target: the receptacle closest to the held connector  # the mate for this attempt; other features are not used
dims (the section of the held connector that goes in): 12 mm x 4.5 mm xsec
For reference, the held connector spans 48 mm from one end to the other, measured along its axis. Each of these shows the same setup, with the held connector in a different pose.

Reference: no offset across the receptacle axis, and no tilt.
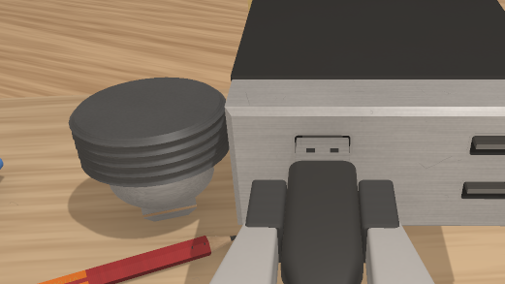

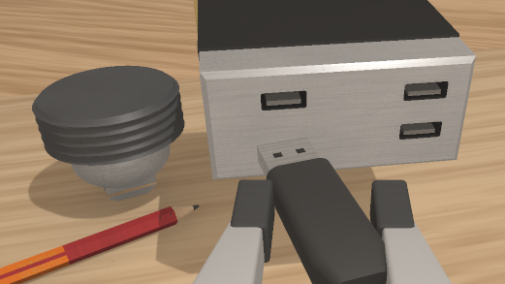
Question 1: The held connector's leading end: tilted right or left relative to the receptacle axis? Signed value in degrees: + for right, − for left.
-10.3
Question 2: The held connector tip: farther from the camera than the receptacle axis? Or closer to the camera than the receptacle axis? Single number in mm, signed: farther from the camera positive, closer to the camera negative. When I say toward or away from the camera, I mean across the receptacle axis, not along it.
-4
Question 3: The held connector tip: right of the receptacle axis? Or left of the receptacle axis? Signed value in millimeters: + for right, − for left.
-3

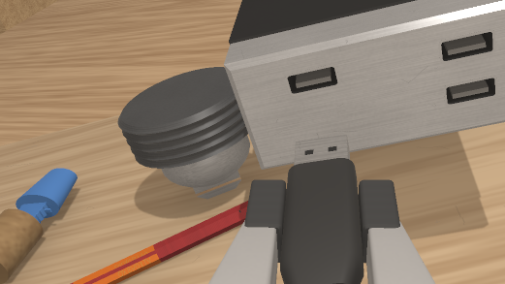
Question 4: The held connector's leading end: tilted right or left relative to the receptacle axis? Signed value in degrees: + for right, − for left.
0.0
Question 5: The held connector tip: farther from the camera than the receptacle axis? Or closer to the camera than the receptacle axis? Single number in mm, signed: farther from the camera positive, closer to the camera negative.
3
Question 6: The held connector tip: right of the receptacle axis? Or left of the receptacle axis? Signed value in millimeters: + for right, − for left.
3

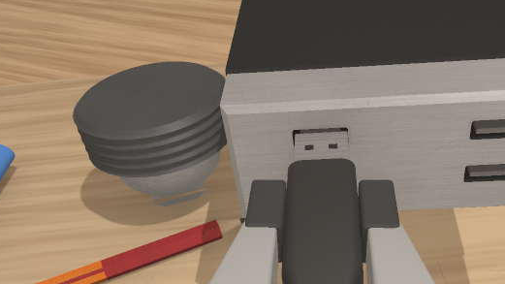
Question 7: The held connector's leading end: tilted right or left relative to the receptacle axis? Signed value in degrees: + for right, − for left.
-0.2
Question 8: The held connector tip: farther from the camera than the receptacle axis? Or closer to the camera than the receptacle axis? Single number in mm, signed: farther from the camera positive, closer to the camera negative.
0
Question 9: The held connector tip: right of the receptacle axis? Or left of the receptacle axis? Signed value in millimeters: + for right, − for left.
0
